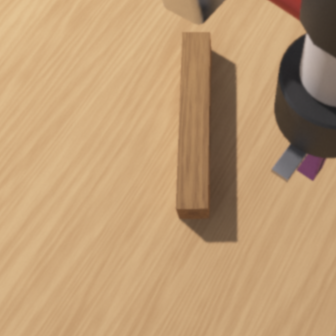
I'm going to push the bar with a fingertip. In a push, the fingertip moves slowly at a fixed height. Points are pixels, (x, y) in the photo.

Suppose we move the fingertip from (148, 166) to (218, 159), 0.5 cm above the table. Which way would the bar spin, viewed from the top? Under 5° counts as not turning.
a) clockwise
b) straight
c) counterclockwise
c
